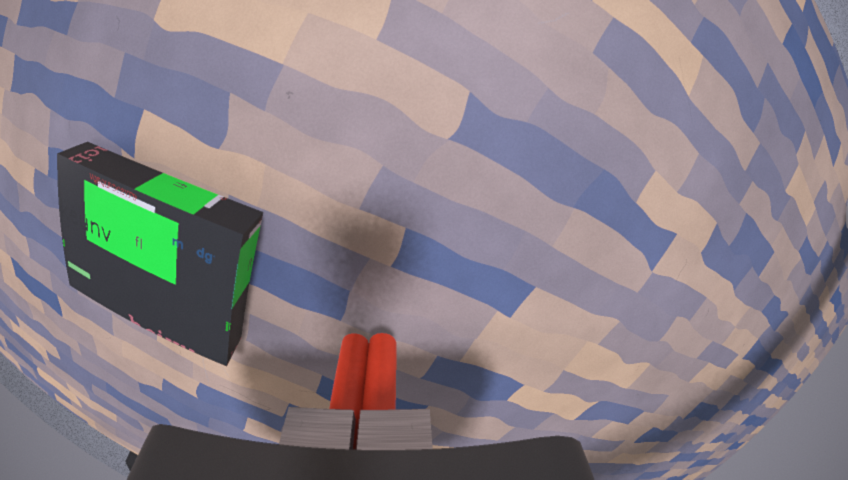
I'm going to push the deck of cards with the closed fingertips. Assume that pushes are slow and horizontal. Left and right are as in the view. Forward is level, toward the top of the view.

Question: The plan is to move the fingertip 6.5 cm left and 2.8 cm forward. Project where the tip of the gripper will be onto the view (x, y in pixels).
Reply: (208, 284)

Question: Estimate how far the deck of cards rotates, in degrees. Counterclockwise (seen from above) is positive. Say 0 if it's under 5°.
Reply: 0
